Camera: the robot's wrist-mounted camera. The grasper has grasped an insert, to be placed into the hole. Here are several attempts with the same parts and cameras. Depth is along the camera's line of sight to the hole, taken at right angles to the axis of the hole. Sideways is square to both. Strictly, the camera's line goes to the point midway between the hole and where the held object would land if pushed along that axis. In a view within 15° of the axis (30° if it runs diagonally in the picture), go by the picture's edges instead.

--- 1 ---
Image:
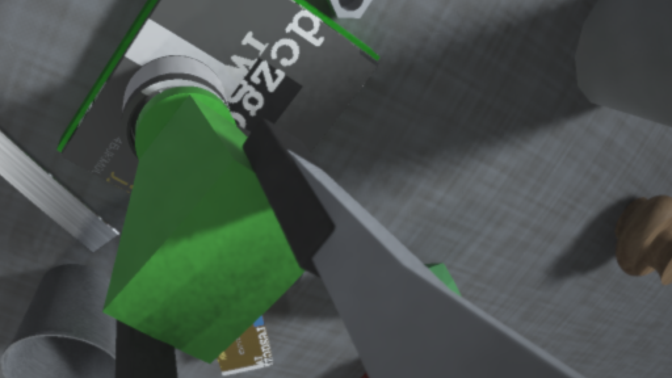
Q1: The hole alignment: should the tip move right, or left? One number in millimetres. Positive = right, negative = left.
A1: -2

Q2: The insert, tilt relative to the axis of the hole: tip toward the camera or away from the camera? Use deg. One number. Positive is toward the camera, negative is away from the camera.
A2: -5

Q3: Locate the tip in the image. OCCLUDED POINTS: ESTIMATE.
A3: (183, 127)

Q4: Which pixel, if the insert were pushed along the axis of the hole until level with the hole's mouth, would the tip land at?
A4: (182, 117)

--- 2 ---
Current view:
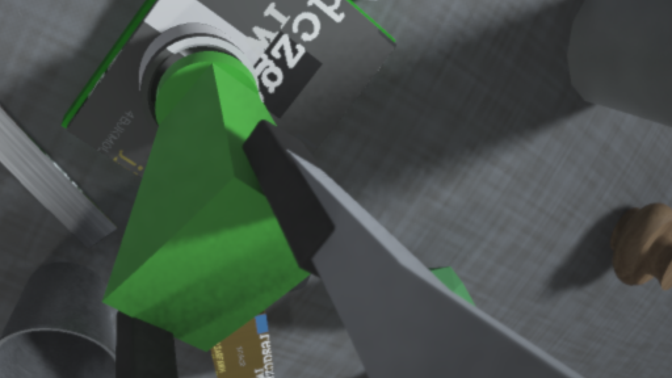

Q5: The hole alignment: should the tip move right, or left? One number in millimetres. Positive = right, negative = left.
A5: -2

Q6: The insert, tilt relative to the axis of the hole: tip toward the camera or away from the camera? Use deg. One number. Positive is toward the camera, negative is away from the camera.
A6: 7

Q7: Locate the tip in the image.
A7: (206, 91)

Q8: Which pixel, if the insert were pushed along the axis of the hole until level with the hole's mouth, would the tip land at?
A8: (205, 88)

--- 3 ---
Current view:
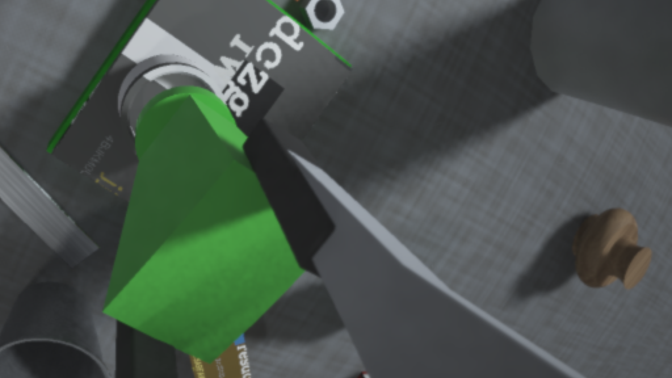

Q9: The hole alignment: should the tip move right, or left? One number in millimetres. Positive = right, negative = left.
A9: -1

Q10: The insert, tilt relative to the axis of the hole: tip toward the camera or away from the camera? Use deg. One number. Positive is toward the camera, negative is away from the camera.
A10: 2

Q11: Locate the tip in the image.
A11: (183, 127)

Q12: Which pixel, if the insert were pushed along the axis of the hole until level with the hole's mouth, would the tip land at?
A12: (174, 112)

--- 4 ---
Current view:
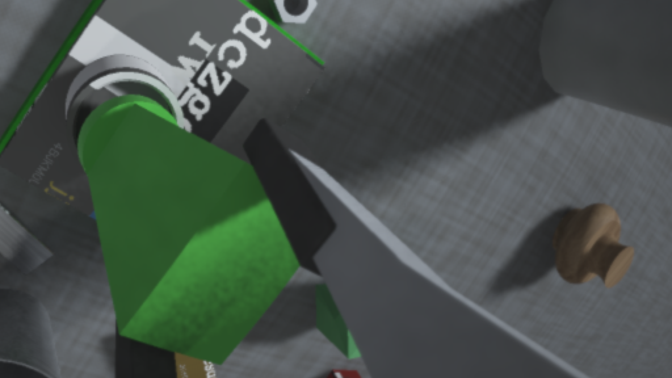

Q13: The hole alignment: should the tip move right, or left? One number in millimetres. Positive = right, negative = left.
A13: 2

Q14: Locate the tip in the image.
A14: (122, 137)

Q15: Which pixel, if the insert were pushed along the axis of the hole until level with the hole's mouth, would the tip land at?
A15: (122, 134)
